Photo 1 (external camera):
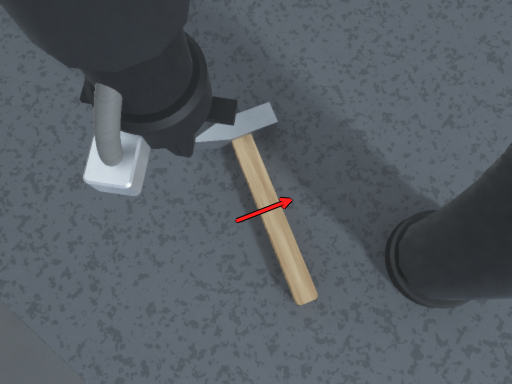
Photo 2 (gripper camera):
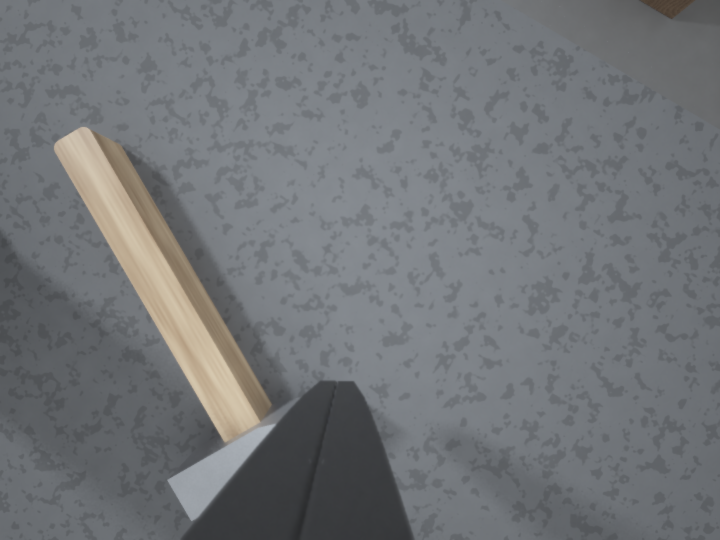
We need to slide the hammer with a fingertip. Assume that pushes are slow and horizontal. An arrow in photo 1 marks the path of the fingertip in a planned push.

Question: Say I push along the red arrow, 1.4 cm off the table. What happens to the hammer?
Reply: It slides, and turns counterclockwise by about 25° (seen from above).
